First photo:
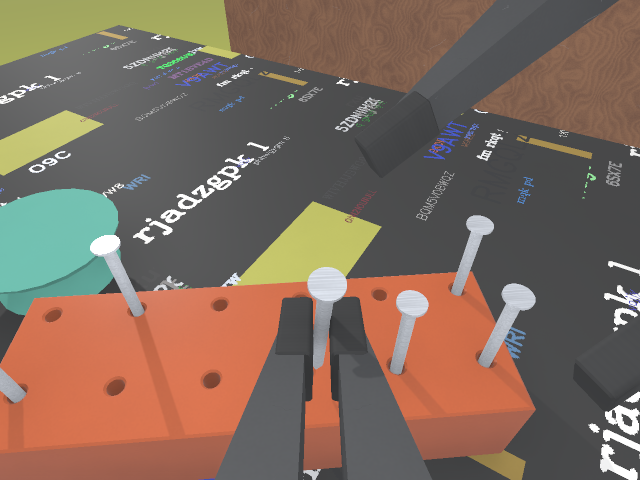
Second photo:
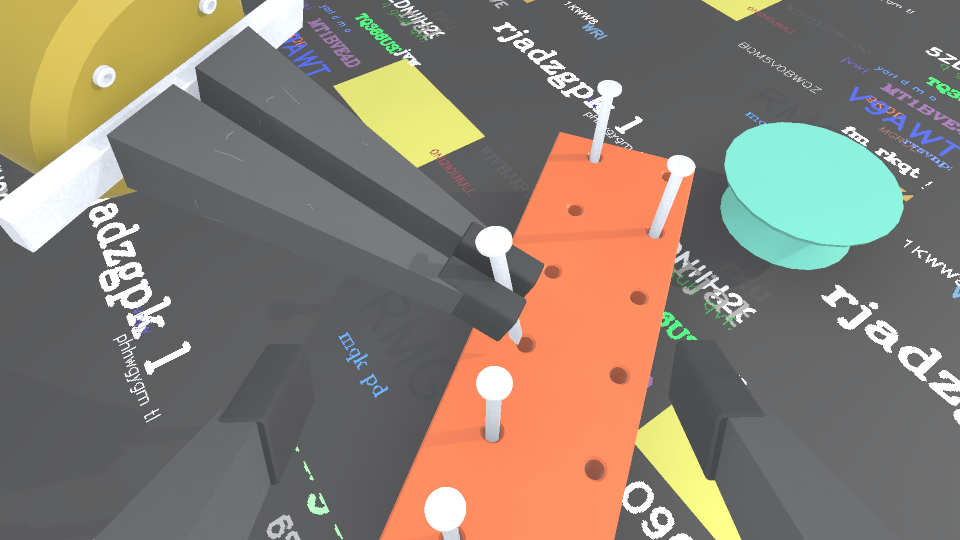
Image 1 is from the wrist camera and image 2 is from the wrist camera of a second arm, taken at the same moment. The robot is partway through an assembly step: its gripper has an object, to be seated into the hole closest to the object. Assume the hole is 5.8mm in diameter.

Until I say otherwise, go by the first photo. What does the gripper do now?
Swing the object's top 3° to the left and 9° away from the viewer, pivoting on its tip. Shift the object 4 mm to the left and 2 mm away from the viewer. Then push it straight in.
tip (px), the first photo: (316, 368)
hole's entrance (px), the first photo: (305, 372)
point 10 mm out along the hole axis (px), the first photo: (304, 356)
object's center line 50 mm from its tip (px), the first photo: (326, 289)
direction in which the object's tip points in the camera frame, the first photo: [-0.06, 0.61, 0.79]
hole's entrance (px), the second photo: (525, 343)
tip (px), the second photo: (517, 343)
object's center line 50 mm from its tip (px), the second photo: (495, 246)
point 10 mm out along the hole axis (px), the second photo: (527, 328)
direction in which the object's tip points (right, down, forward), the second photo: [0.15, 0.59, 0.79]
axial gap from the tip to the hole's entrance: 5 mm
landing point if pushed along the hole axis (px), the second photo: (516, 351)
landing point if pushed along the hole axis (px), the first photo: (316, 376)
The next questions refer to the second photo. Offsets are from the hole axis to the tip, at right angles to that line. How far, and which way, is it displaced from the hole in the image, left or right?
2 mm left
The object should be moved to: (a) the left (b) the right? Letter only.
b
